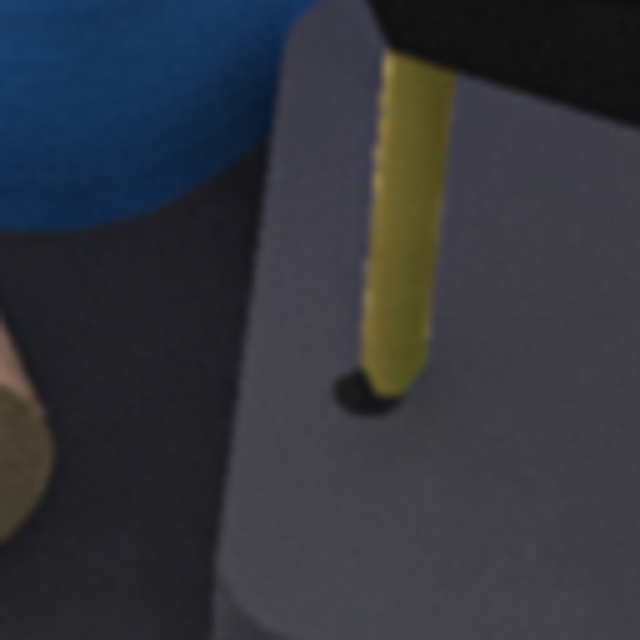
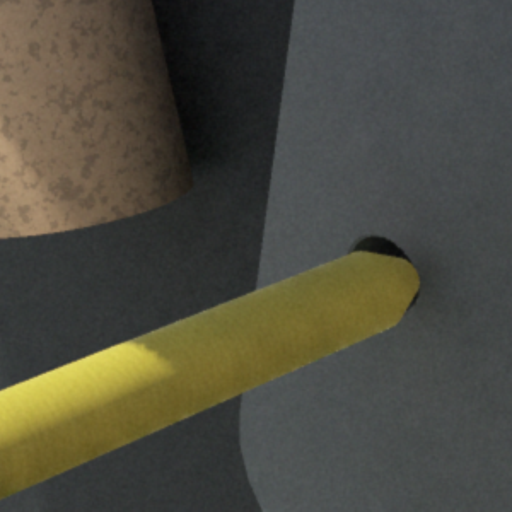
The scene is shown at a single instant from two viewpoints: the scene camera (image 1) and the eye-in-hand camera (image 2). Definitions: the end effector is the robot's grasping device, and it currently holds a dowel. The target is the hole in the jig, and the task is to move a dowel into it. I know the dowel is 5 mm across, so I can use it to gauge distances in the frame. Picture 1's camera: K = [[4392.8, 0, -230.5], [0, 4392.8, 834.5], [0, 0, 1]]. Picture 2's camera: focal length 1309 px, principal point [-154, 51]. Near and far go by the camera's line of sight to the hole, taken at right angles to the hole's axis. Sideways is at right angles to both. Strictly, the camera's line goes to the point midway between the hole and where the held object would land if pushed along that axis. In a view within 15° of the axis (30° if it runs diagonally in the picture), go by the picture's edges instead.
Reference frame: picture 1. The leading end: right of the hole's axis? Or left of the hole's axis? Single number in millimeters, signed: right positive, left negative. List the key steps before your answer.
Leading end at [390, 384], hole at [369, 392]
Gap along the axis ≈ 0.2 mm
Pushed straight in, it lands at [390, 386]
Its miss has a component of 20.7 px right
Scale that way ≈ 13.1 px/mm
Offset = 20.7 / 13.1 = 1.6 mm
So: 1.6

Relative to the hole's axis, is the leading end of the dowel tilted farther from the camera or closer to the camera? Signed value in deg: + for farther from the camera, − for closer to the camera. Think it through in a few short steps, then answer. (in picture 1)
If it were straight, the dowel would be seen about 45° from end-on
It's seen about 45° from end-on
Its tail end leans 45 - 45 = 0°
So: 0

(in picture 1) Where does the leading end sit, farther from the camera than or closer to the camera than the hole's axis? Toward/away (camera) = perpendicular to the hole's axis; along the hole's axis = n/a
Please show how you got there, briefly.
Picture 1: leading end at [390, 384], hole at [369, 392]
Picture 2: leading end at [402, 276], hole at [381, 276]
Let g be the gap along the axis, d the offset away from picture 1's camera, and s the offset to the right in picture 1
s ≈ 1.6 mm
In picture 1 it looks 0.7 mm out along the axis: 0.7 g + 0.71 d = 0.7
In picture 2 it looks -1.1 mm out along the axis: 0.7 g - 0.51 d - 0.5 s = -1.1
Solving: g = 0.2 mm, d = 0.8 mm
So: farther
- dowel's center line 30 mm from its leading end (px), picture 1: [419, 88]
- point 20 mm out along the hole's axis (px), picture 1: [388, 199]
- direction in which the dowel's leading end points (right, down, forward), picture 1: [0.04, 0.63, 0.78]
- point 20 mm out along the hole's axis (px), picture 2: [149, 373]
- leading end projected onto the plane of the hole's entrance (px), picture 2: [404, 276]

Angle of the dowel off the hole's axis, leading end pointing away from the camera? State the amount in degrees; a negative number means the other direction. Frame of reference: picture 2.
0
